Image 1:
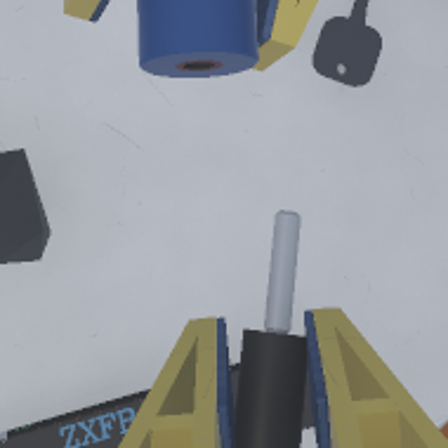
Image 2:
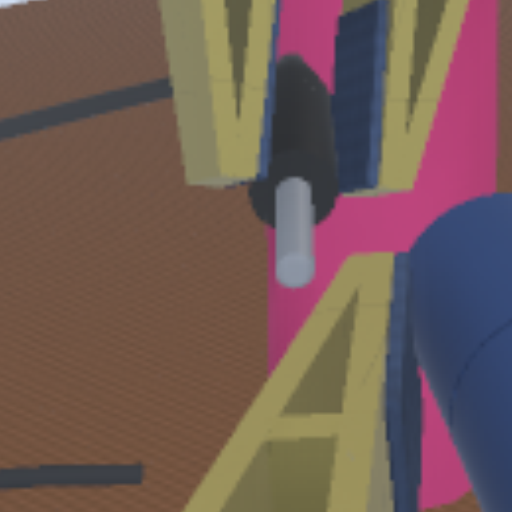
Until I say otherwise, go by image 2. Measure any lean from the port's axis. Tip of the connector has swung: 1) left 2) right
1

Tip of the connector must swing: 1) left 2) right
2

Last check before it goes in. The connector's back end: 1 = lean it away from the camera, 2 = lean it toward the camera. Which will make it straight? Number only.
2

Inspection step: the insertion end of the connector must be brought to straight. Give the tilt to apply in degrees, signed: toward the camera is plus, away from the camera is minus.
-4°

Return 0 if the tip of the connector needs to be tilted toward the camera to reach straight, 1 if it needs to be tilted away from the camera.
1

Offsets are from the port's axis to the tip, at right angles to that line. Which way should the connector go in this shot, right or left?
It should go right.

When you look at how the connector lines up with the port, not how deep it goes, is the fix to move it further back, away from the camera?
No
